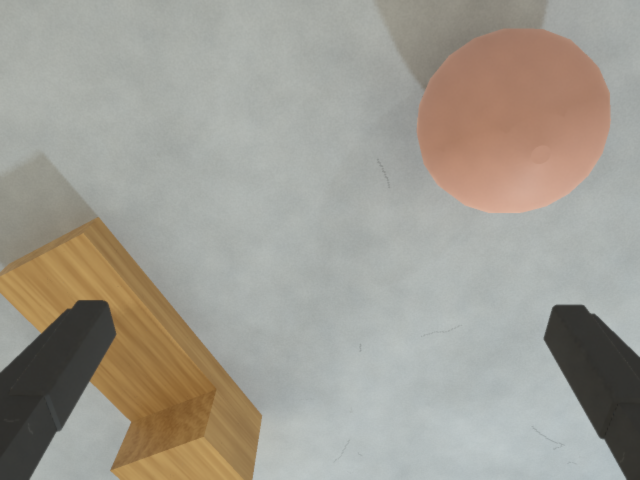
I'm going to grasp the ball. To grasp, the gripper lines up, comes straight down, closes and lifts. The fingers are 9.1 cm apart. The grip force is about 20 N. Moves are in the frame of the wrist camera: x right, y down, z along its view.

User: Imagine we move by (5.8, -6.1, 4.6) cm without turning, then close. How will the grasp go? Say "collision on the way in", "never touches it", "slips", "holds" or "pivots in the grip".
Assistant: holds
